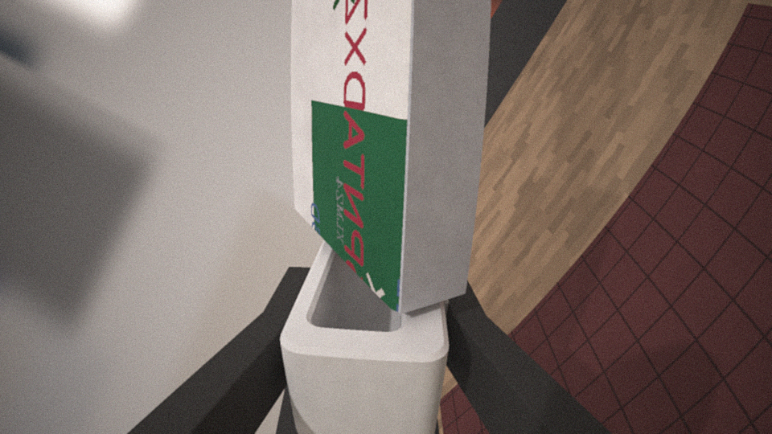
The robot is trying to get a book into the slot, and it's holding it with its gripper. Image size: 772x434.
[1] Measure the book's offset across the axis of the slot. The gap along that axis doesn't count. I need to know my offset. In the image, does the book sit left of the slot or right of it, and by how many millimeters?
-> Left of it, 3 mm
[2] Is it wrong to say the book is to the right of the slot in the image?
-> Yes
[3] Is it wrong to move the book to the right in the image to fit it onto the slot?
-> No
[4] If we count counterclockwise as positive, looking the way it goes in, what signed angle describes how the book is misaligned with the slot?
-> 32°
